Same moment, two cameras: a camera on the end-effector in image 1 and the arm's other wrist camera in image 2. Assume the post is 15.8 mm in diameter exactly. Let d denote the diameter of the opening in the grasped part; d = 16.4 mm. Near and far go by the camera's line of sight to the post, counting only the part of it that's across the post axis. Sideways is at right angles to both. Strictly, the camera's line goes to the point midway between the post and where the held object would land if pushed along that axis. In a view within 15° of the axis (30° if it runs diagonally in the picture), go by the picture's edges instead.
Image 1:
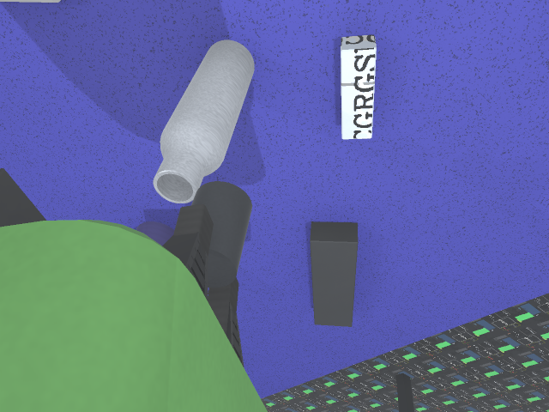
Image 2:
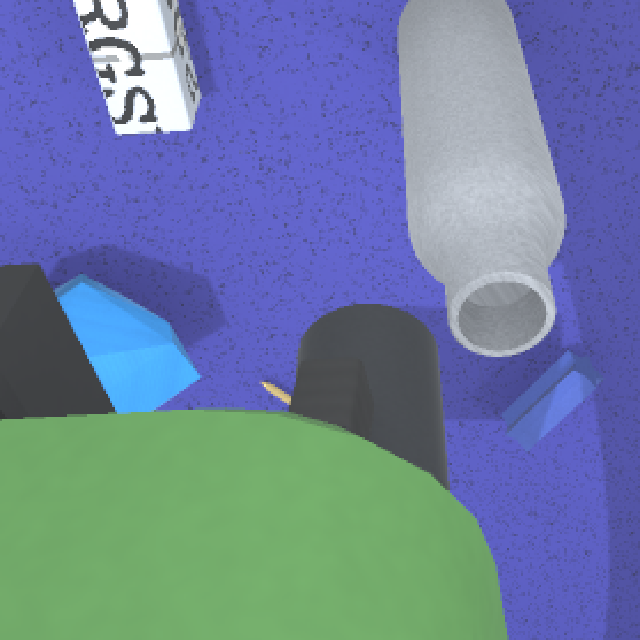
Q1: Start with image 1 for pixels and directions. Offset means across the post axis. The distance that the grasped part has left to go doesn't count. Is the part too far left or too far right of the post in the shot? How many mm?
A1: Right, 17.1 mm

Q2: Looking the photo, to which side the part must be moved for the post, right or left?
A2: Left

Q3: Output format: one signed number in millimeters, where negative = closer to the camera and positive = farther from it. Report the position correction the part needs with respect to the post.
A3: 8.9

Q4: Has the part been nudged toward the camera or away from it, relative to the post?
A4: Toward it

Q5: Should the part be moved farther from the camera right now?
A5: Yes
